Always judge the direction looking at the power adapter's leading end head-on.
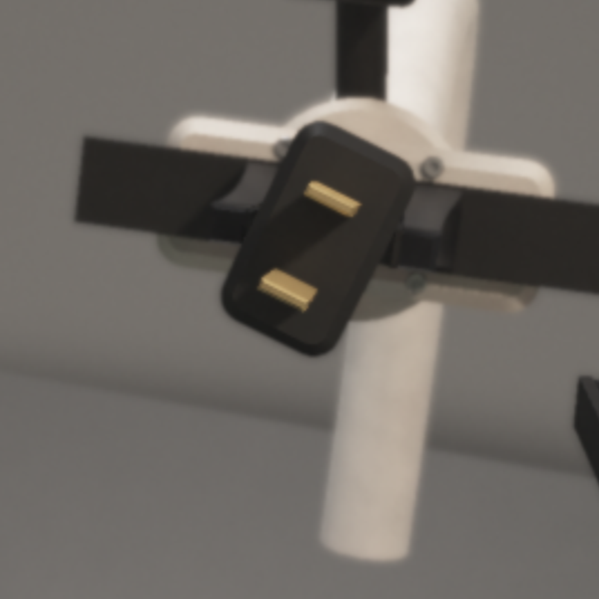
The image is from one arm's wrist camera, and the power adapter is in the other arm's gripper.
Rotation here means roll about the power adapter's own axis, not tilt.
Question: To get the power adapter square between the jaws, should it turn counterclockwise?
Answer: yes

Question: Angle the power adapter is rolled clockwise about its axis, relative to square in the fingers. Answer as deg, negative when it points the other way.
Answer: 19
